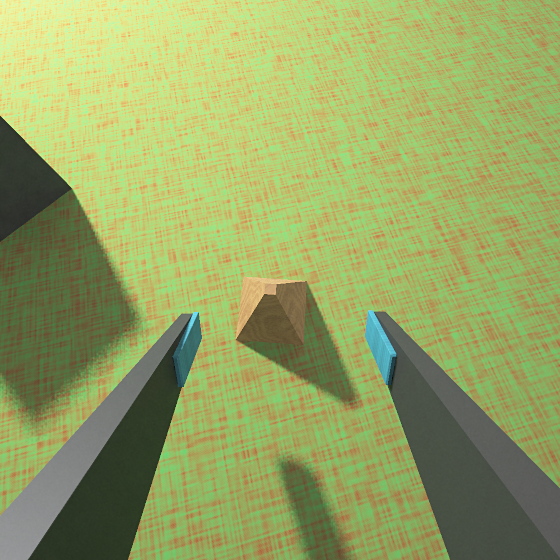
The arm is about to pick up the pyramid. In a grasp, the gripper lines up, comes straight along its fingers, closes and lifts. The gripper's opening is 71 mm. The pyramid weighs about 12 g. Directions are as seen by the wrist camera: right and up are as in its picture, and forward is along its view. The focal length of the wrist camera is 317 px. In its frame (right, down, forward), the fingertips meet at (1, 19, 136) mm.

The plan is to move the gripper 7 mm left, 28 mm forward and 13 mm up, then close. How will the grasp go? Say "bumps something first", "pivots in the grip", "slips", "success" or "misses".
success
